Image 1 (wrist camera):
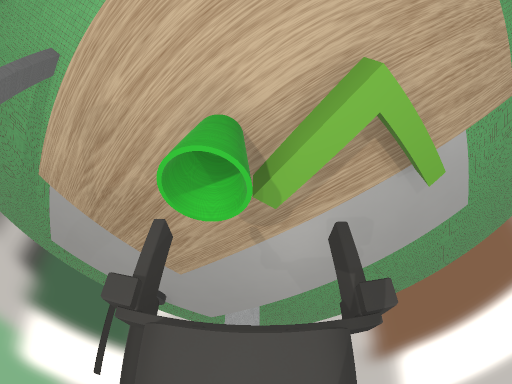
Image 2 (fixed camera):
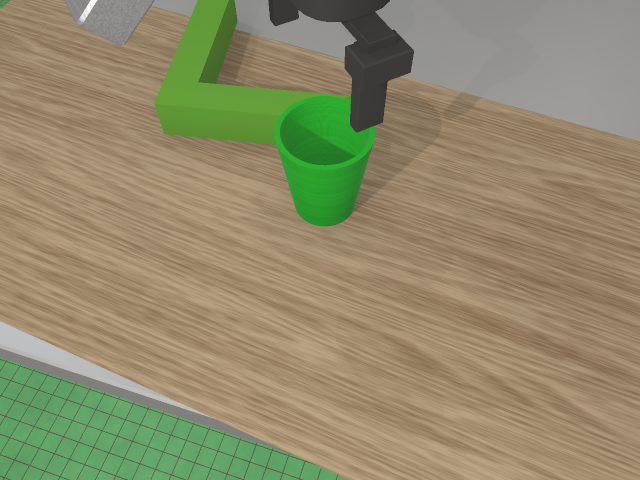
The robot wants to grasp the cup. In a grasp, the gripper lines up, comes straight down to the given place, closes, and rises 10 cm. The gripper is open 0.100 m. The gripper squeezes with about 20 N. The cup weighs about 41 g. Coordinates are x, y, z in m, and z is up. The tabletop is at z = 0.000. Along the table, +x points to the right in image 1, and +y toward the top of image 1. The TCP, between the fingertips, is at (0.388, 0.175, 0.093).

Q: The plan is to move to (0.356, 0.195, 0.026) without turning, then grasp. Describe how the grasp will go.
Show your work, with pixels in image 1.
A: Open fingertips: (153, 147) and (274, 145)
Their height above the table: 0.026 m
Way in: clear.
The fingers overlap it by 0.046 m from their tips.
Width at the pads: 0.062 m
Once gripped, the pads press on it head-on.
Weight: about 41 g
Center of mass: (212, 156), 0.005 m horizontally from the middle of where it's gripped
The pads can hold that.
Answer: It's held firmly, and lifts cleanly.

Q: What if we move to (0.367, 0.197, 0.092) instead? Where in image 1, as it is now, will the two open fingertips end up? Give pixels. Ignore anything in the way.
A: (129, 201) and (303, 204)

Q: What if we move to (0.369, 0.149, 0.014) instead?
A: (182, 181) and (284, 182)

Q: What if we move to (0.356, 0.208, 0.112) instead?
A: (91, 212) and (288, 220)

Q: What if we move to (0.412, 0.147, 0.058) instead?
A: (219, 217) and (338, 218)
